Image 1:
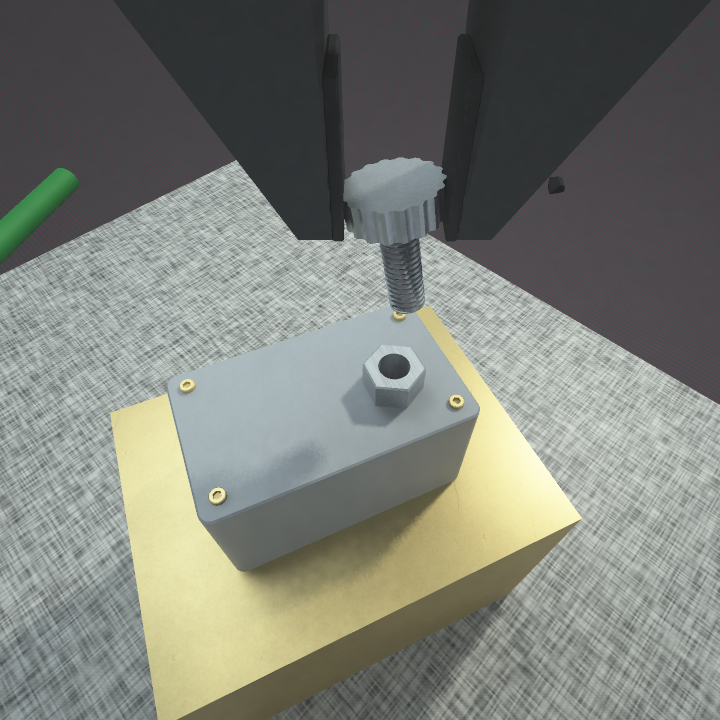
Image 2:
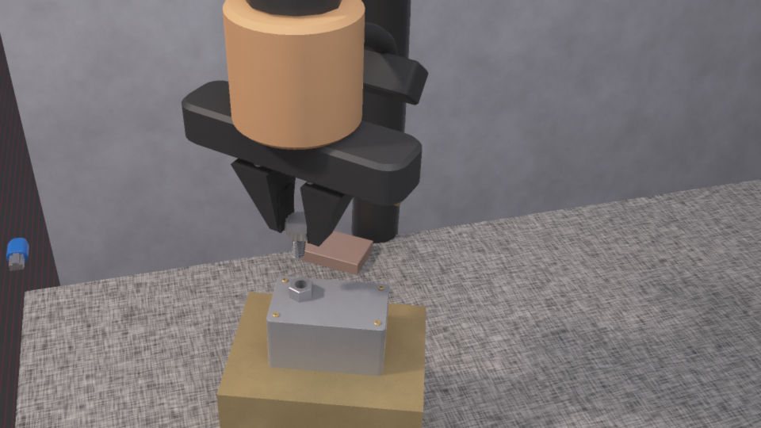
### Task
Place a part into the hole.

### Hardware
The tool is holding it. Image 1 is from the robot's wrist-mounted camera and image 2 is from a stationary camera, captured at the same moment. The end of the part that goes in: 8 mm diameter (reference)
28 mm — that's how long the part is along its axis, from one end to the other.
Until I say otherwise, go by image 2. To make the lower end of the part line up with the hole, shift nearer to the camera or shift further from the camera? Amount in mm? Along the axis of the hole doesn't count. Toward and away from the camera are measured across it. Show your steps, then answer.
Image 2: tip at (297, 254), hole at (301, 284)
Image 1: tip at (407, 302), hole at (394, 366)
Let g be the gap along the axis, d the offset away from image 2's camera, and s the offset to the right in image 2
s ≈ -1.7 mm
In image 2 it looks 18.1 mm out along the axis: 0.77 g + 0.64 d = 18.1
In image 1 it looks 14.0 mm out along the axis: 0.6 g - 0.63 d - 0.5 s = 14.0
Solving: g = 22.8 mm, d = 0.8 mm
So: Nearer, 0.8 mm

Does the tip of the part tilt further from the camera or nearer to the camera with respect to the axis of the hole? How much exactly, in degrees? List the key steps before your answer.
If it were straight, the part would be seen about 52° from end-on
It's seen about 43° from end-on
Its tail end leans 52 - 43 = 9° nearer to the camera, so its tip points further from the camera
So: Further, 9°

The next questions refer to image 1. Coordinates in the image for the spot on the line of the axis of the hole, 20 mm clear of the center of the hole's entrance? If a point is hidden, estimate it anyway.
(398, 312)

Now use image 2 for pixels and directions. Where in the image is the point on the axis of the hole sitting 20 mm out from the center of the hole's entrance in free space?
(300, 259)

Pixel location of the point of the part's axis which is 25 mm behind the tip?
(300, 226)

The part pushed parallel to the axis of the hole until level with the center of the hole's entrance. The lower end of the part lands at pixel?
(298, 283)

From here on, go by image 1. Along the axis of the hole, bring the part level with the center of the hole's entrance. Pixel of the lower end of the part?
(401, 365)

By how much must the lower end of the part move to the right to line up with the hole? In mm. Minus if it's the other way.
-1.9

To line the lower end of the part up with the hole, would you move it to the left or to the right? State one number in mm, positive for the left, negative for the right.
1.9
